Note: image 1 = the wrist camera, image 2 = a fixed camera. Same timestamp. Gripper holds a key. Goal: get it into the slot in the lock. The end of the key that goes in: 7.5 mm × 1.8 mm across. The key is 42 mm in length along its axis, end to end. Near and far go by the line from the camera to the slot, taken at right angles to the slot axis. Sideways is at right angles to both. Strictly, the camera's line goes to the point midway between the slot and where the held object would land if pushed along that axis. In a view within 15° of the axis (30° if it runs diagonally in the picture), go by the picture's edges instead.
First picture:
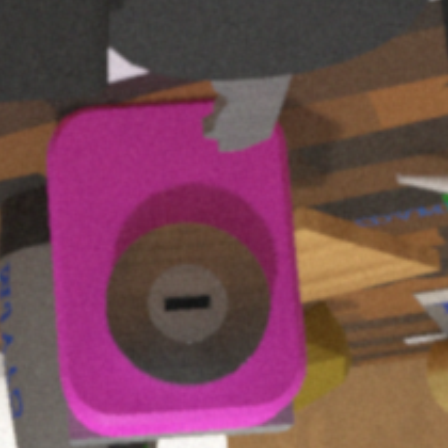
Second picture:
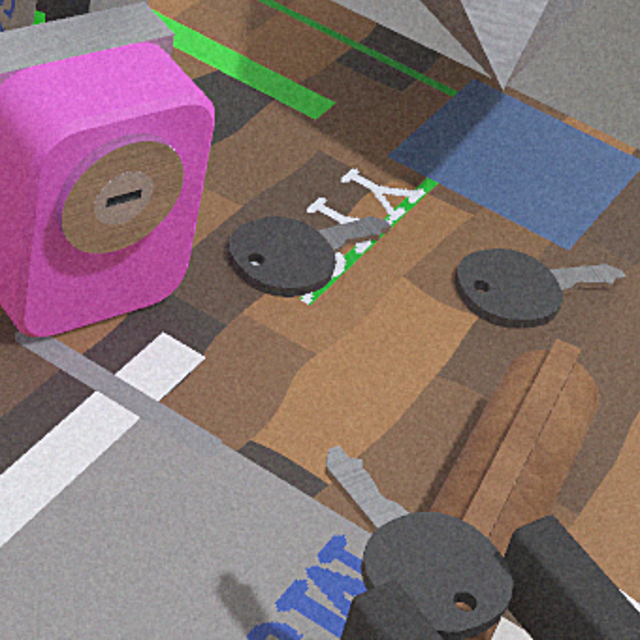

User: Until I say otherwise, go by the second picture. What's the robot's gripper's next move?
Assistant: It's lined up and straight, so slide it straight in.

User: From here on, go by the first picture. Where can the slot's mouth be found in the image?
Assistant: (187, 302)

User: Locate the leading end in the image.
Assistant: (229, 142)

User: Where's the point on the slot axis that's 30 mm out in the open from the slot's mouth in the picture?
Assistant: (200, 256)

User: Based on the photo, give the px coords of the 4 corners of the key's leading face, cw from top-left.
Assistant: (217, 134), (239, 133), (240, 150), (218, 151)

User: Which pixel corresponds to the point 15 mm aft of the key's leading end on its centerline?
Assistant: (244, 79)

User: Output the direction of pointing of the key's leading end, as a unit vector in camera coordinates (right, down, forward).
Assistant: [0.01, 0.14, 0.99]

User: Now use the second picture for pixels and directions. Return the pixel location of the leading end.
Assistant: (332, 450)

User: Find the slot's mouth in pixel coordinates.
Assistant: (123, 198)

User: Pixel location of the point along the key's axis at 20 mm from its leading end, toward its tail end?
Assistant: (400, 531)

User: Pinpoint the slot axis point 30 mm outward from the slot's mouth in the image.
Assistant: (200, 292)

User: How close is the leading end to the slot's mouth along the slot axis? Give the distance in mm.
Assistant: 74 mm

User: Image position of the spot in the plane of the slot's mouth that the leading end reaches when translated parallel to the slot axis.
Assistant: (124, 197)

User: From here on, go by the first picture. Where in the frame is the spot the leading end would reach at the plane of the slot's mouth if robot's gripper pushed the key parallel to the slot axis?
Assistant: (186, 304)

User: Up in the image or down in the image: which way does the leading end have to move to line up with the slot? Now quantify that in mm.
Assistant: 0 mm
